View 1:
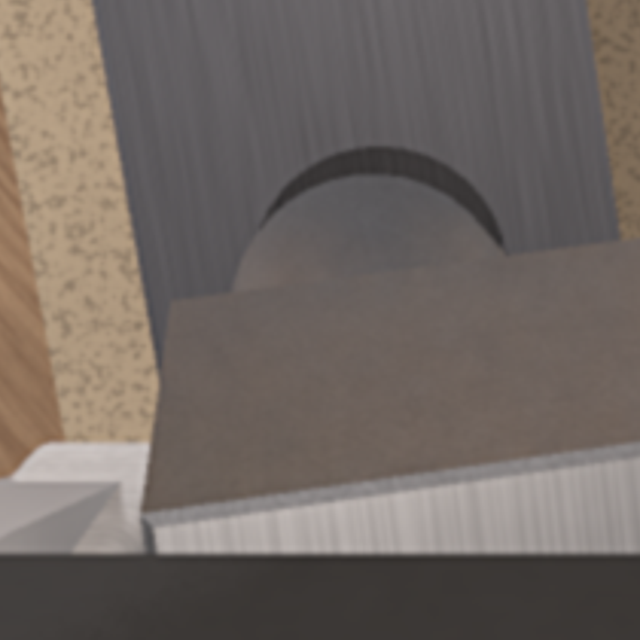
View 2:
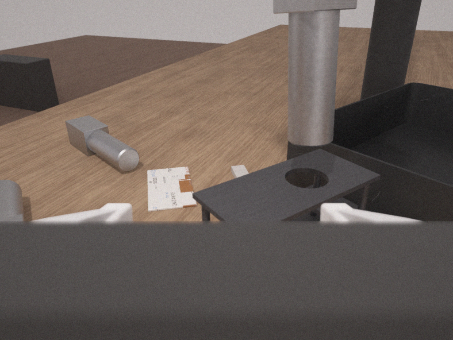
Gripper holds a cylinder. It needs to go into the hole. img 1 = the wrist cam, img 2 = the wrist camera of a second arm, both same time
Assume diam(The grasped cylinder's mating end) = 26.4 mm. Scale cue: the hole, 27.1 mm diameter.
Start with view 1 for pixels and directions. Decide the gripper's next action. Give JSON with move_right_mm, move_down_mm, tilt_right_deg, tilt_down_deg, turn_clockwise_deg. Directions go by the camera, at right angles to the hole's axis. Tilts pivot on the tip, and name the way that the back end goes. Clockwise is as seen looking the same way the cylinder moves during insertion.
{"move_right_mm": 0.0, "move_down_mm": 0.3, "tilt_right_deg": -6, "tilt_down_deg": 0, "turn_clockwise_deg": 0}
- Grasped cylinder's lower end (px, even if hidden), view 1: (371, 311)
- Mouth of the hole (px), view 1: (379, 273)
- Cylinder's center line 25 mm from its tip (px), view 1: (390, 361)
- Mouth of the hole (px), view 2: (306, 177)
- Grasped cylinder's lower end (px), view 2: (309, 141)
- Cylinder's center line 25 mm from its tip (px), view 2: (311, 99)
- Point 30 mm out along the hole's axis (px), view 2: (311, 133)
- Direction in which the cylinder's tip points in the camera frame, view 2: [0.05, 0.92, 0.38]
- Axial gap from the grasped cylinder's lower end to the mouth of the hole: 2.49 cm
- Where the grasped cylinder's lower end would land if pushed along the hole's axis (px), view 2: (306, 177)
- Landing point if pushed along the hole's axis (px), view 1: (379, 271)
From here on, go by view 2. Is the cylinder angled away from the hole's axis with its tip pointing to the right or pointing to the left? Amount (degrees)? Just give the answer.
4° right
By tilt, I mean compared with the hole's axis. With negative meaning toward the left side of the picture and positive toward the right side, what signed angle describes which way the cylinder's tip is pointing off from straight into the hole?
+4°
